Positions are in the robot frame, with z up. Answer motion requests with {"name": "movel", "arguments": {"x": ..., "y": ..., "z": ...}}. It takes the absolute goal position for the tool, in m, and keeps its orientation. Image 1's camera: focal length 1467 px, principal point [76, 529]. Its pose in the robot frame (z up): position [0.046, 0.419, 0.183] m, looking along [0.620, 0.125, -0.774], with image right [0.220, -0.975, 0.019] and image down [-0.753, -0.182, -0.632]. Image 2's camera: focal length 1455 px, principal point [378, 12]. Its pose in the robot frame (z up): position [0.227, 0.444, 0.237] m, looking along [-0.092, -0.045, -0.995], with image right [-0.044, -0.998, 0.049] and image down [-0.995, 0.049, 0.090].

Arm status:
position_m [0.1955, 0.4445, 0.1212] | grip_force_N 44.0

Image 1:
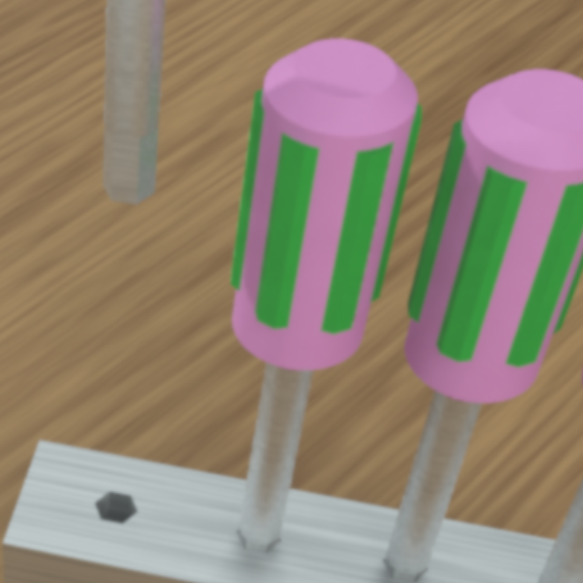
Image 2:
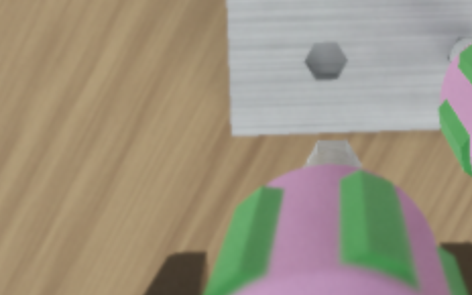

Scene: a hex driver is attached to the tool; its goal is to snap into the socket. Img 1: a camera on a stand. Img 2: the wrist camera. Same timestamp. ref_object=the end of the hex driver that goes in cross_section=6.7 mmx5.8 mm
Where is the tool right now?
[0.1955, 0.4445, 0.1212]
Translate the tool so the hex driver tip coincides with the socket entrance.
{"name": "movel", "arguments": {"x": 0.1995, "y": 0.4442, "z": 0.0551}}
